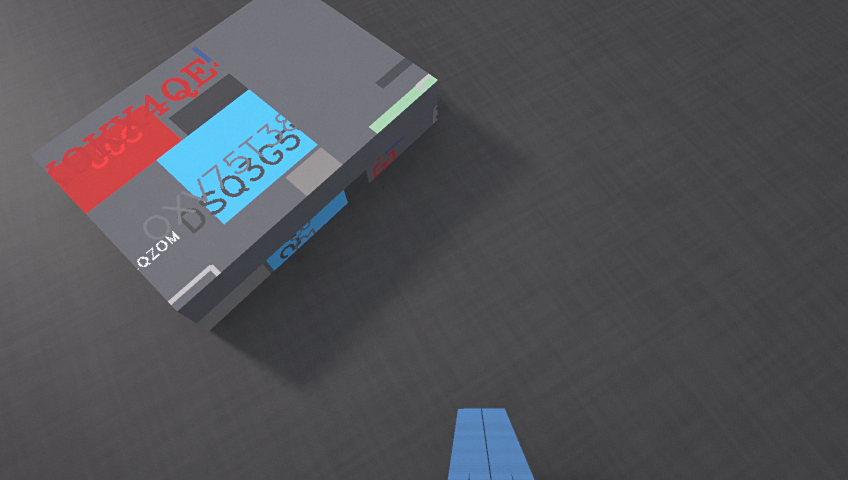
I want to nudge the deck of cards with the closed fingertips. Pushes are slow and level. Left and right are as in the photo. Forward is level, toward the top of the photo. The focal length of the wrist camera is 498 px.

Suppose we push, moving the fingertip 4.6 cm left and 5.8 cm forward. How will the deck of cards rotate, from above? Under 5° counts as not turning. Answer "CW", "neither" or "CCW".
neither

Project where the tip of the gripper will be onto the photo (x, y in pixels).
(282, 167)

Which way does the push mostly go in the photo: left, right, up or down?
up

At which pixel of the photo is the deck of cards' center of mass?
(251, 136)
